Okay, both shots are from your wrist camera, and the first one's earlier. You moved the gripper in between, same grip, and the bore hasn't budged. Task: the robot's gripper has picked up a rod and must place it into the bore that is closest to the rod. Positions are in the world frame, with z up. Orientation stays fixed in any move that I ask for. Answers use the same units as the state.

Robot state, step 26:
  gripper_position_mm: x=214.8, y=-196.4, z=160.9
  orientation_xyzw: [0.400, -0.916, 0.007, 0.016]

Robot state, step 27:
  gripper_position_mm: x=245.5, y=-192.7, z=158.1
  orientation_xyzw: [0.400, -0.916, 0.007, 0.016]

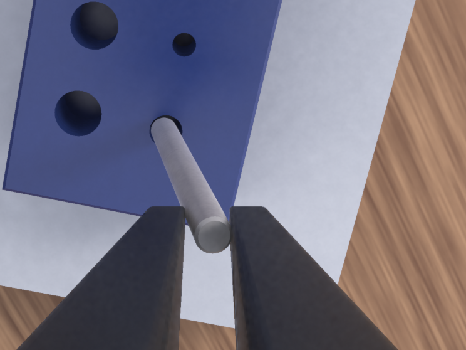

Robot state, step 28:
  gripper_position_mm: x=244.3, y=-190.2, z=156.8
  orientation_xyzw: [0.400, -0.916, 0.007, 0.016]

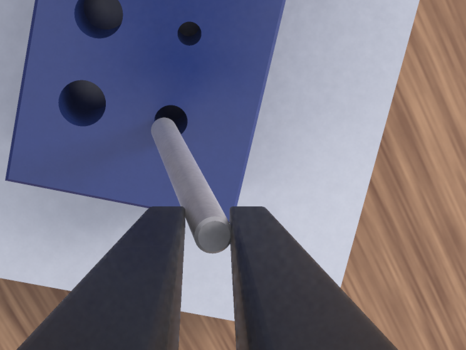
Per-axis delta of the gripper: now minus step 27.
x=-1.2, y=2.5, z=-1.3
